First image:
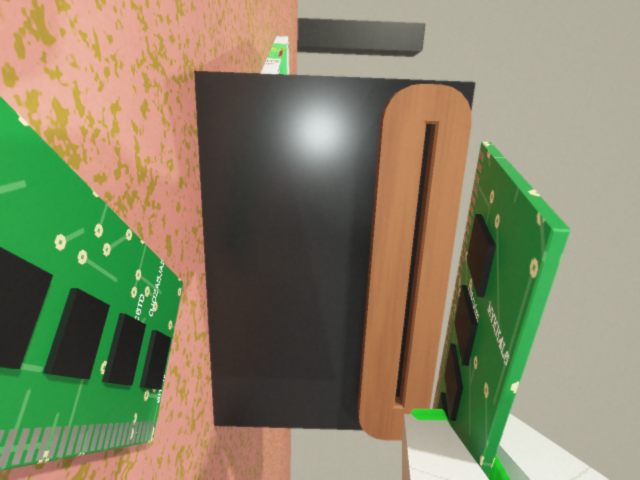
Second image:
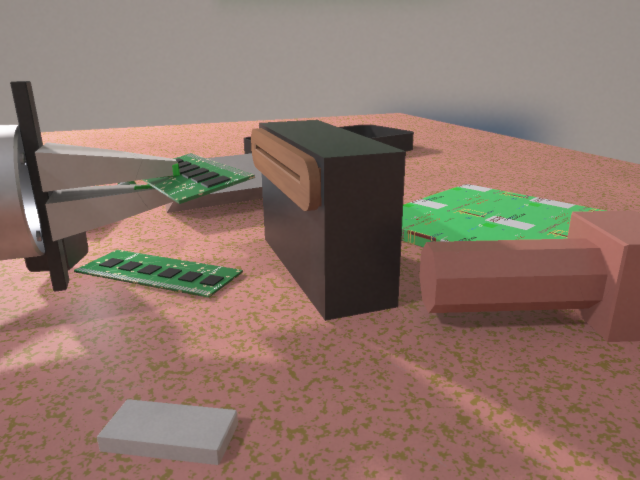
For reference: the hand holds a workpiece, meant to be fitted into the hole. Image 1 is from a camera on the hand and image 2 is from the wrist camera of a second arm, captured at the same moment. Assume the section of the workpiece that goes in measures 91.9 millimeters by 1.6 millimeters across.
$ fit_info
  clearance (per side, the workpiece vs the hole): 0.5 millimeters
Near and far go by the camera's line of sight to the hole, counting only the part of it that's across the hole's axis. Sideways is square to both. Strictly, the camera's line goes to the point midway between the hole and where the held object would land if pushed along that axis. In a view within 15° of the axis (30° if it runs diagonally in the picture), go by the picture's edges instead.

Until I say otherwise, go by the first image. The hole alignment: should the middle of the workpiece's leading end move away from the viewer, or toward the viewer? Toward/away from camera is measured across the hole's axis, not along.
toward
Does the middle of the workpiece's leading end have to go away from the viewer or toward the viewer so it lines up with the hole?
toward
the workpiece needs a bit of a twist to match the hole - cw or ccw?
cw
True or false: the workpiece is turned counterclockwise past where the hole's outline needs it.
True
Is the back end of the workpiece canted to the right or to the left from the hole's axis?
left
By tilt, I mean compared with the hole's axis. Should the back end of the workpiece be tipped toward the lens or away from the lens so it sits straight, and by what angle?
Toward the lens, 4°
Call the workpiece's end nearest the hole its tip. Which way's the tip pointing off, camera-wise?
Toward the camera.
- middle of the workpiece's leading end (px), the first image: (448, 341)
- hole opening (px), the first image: (413, 281)
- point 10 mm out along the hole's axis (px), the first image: (421, 295)
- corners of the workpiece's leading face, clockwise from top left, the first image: (478, 154), (488, 154), (429, 456), (423, 455)
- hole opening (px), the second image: (273, 160)
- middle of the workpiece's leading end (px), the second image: (218, 163)
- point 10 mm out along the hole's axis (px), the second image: (255, 162)
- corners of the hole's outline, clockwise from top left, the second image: (255, 144), (298, 176), (298, 181), (255, 149)
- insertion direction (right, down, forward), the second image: [0.94, -0.13, 0.32]
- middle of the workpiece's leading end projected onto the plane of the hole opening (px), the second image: (274, 159)
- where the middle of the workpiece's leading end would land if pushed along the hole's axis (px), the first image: (416, 288)
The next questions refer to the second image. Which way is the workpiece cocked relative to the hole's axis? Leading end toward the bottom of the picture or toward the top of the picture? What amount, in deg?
up, 13 degrees
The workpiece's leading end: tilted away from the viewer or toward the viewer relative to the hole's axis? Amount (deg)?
away, 9 degrees
